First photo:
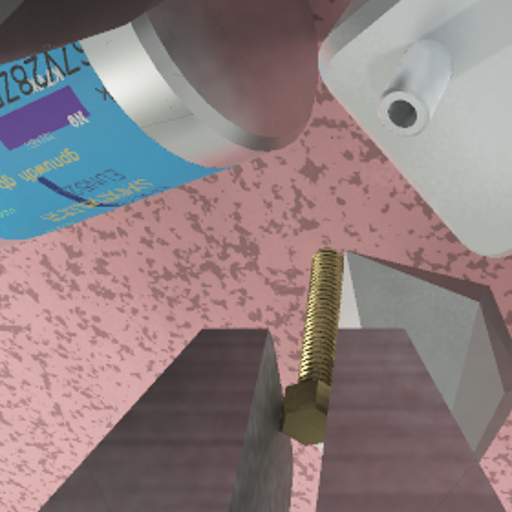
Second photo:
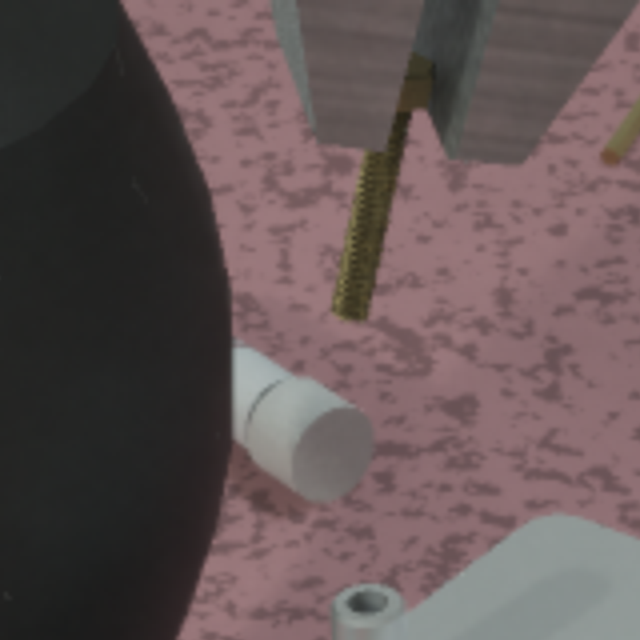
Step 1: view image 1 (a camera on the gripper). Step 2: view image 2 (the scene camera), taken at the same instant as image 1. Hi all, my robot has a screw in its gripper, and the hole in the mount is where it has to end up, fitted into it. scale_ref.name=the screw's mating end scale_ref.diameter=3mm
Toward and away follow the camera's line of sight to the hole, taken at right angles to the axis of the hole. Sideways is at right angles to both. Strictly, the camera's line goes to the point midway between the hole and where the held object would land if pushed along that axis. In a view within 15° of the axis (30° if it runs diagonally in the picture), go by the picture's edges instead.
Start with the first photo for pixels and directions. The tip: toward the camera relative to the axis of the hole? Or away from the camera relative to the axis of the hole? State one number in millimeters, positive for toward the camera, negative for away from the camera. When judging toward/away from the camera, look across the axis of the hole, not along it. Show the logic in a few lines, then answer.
The first photo: tip at (328, 259), hole at (402, 114)
The second photo: tip at (349, 313), hole at (367, 602)
Let g be the gap along the axis, d the offset away from the first photo's camera, and s the offset to the right in the first photo
s ≈ 0.2 mm
In the first photo it looks 14.5 mm out along the axis: 0.55 g + 0.84 d = 14.5
In the second photo it looks 21.4 mm out along the axis: 0.83 g - 0.53 d - 0.16 s = 21.4
Solving: g = 26.0 mm, d = 0.3 mm
Final answer: -0.3
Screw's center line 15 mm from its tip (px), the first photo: (315, 376)
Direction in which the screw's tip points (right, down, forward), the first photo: [0.00, -0.76, 0.65]
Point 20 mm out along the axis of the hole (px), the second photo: (353, 380)
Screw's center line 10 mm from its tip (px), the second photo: (374, 192)
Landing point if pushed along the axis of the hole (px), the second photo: (368, 605)
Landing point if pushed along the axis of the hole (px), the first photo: (402, 117)
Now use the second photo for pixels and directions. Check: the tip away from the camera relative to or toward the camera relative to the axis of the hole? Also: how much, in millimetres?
Toward, 0.5 mm
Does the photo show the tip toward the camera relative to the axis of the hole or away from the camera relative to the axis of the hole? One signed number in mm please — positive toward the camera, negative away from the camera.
0.5
